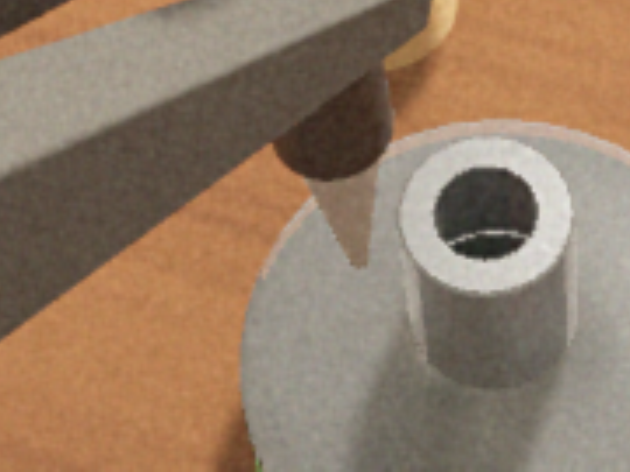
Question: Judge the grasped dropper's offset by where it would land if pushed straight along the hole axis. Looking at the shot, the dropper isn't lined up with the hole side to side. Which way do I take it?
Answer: Right

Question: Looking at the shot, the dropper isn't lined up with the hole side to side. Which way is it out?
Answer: Left

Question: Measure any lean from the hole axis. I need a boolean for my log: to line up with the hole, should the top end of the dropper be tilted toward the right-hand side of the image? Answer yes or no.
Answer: yes

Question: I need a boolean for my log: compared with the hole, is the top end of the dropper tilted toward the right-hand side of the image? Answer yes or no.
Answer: no

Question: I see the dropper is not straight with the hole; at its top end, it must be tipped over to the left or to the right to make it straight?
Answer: It must be tipped to the right.

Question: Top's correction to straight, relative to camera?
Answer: 5° toward the camera.

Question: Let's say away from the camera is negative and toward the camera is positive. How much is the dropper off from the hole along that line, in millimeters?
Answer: +10 mm
